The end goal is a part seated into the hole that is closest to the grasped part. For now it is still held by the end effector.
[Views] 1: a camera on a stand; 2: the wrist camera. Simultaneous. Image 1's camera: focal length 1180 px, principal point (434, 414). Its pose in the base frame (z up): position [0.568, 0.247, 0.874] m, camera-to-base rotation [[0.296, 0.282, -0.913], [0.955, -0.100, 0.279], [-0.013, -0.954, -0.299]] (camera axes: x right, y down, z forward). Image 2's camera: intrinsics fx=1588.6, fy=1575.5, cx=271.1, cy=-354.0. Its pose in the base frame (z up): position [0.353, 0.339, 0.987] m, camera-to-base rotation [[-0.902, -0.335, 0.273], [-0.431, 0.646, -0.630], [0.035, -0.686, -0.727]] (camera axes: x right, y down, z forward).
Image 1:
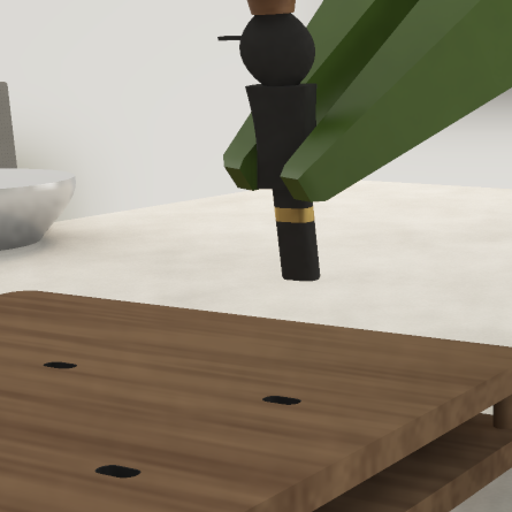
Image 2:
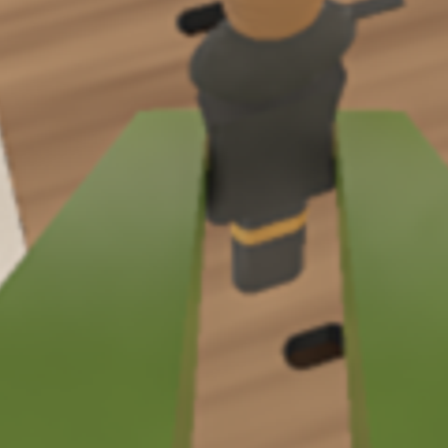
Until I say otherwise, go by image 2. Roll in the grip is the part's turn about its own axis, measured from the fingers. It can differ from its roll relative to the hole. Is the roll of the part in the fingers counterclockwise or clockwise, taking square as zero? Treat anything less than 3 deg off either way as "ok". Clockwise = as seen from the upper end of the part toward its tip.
Counterclockwise
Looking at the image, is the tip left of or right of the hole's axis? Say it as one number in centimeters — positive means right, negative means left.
-0.6
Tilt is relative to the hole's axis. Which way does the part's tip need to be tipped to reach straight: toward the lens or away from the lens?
Away from the lens, by 5°.
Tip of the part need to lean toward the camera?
No
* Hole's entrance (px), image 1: (281, 400)
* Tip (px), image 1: (301, 278)
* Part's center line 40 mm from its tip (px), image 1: (274, 28)
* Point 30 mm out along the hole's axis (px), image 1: (272, 230)
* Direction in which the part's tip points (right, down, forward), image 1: [0.06, 0.93, 0.37]
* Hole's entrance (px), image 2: (317, 346)
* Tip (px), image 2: (267, 272)
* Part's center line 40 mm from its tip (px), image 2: (274, 25)
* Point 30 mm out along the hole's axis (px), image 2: (335, 228)
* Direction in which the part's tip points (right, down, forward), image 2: [-0.01, 0.75, 0.66]
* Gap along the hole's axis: 2.2 cm
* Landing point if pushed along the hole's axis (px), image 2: (260, 357)
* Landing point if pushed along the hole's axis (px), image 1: (307, 405)
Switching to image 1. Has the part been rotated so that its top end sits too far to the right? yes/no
no
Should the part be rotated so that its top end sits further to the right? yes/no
yes
